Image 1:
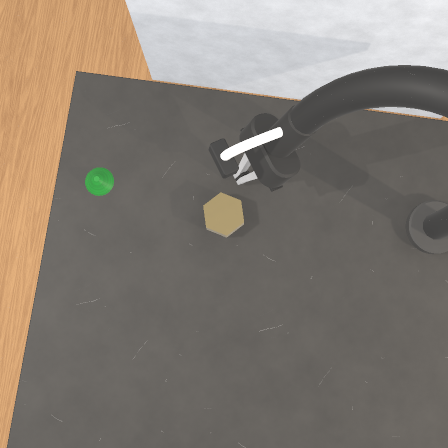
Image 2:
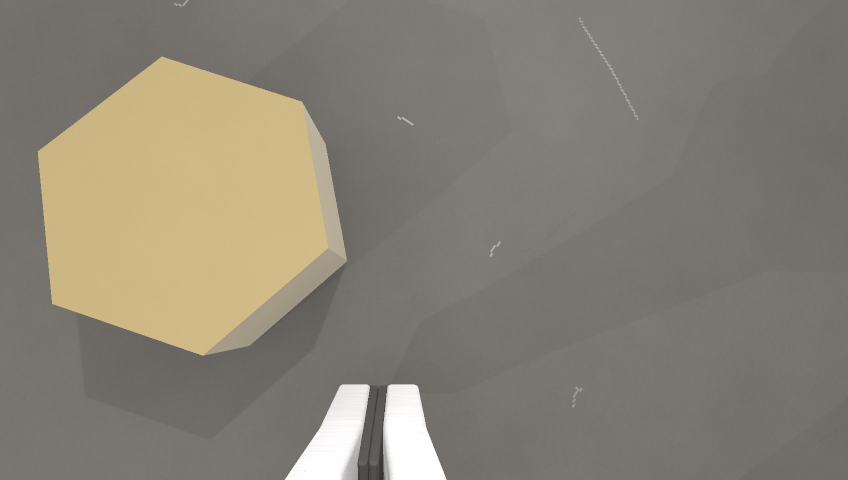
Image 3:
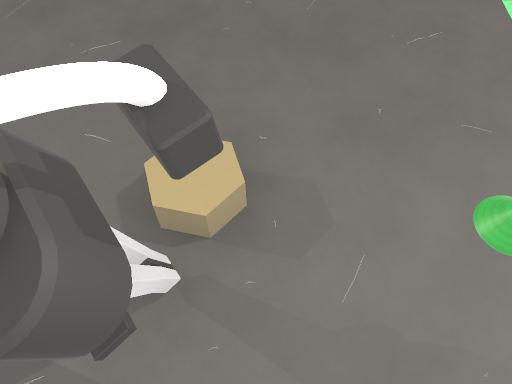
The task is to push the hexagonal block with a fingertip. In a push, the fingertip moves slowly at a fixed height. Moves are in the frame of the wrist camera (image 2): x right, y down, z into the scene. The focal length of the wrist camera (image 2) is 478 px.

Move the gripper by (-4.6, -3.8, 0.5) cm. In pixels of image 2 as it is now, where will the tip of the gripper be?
(211, 262)

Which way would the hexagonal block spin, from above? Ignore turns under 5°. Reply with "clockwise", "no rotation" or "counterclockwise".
clockwise

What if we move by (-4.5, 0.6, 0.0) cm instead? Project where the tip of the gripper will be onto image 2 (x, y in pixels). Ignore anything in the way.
(207, 431)
